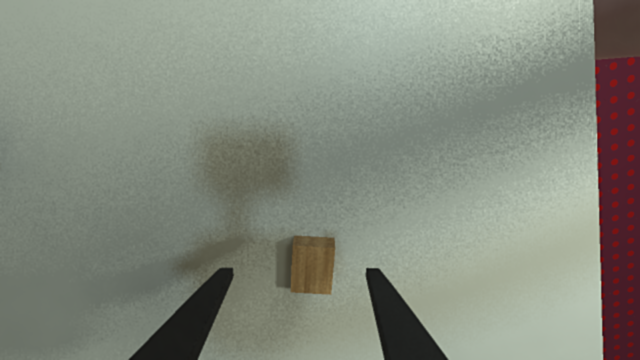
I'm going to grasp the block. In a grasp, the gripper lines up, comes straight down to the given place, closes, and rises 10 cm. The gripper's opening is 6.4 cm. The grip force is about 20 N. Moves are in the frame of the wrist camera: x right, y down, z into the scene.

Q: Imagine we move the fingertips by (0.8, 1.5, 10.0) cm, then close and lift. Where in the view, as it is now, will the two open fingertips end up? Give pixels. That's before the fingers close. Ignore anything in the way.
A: (276, 255) and (358, 255)

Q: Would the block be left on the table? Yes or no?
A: No
